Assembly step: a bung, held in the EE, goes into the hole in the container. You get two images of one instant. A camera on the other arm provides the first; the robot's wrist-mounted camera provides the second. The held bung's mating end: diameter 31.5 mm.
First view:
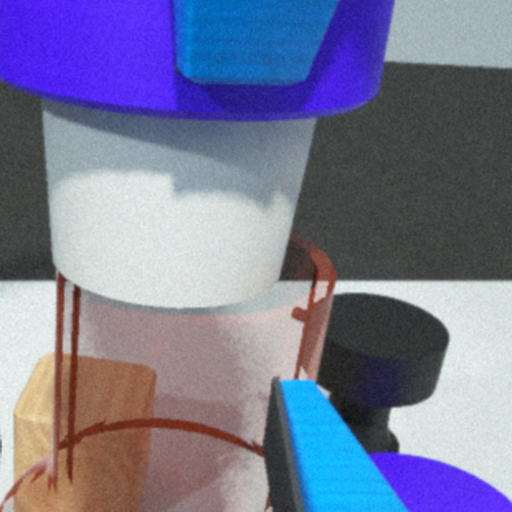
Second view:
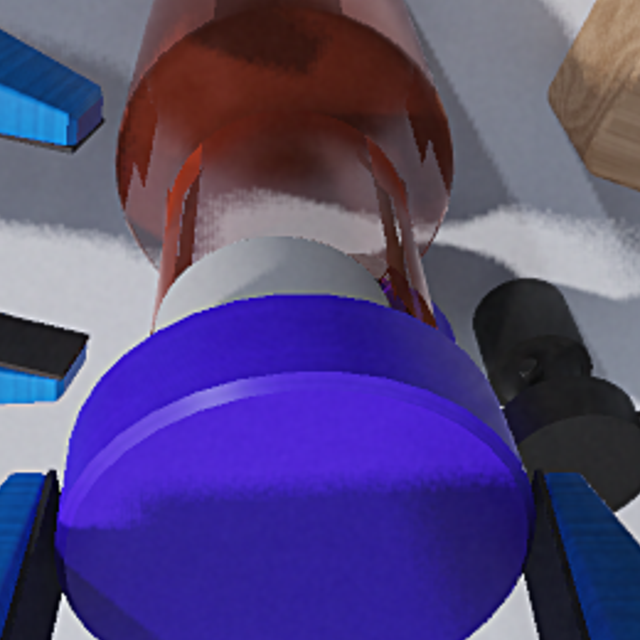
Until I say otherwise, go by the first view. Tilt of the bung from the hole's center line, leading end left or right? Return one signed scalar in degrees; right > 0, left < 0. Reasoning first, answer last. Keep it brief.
Leading end at [166, 259]
20 mm back along its center line: [179, 99]
If it were straight, that would be at [181, 101]
The difference has a component of 2.7 px left
At about 8.65 px/mm, that's 2.7 / 8.65 = 0.3 mm
Its rear end leans asin(0.3 / 20) = 1° that way, so its leading end points right
=> +1

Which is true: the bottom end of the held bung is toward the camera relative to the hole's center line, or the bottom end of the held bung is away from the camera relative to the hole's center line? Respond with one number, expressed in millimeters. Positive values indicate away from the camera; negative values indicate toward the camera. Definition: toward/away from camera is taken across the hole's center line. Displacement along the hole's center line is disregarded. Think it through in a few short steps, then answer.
The first view: leading end at [166, 259], hole at [196, 257]
The second view: leading end at [274, 342], hole at [294, 368]
Let g be the gap along the axis, d the offset away from the first view's camera, and s the offset to the right in the first view
s ≈ -3.8 mm
In the first view it looks -0.7 mm out along the axis: 0.91 g + 0.41 d + 0.01 s = -0.7
In the second view it looks -2.3 mm across the axis (right is positive): 0.95 d - 0.31 s = -2.3
Solving: g = 0.9 mm, d = -3.7 mm
=> -3.7

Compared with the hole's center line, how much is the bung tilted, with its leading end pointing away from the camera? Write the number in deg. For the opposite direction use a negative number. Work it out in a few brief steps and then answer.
Leading end at [166, 259]
20 mm back along its center line: [179, 99]
If it were straight, that would be at [181, 101]
The difference has a component of 2.1 px away from the camera
At about 2.2 px/mm, that's 2.1 / 2.2 = 1.0 mm
Its rear end leans asin(1.0 / 20) = 3° that way, so its leading end points toward the camera
=> -3
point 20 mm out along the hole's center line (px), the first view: [213, 104]
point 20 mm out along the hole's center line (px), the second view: [300, 481]
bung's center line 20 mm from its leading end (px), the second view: [286, 455]
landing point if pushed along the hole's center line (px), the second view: [274, 337]
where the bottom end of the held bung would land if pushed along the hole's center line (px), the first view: [165, 265]
